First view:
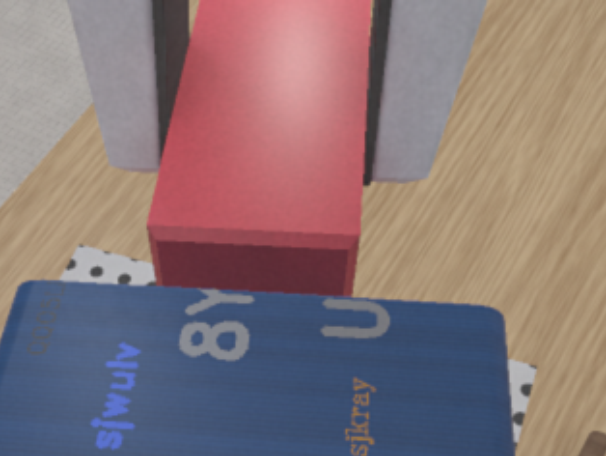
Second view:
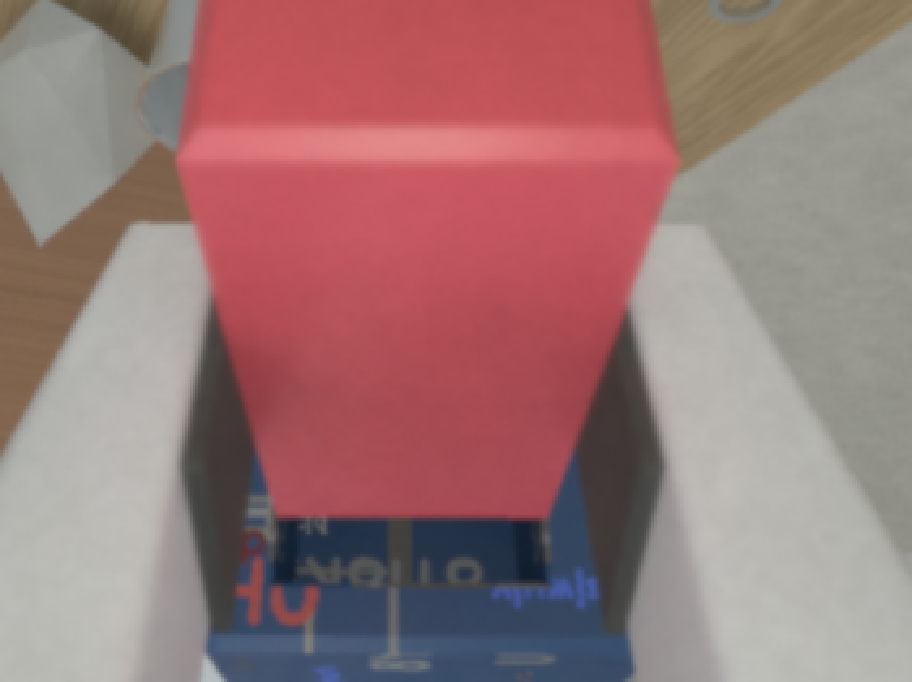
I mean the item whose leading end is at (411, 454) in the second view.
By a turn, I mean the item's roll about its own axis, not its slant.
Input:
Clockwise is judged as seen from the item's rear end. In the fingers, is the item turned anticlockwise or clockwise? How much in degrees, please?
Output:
0°
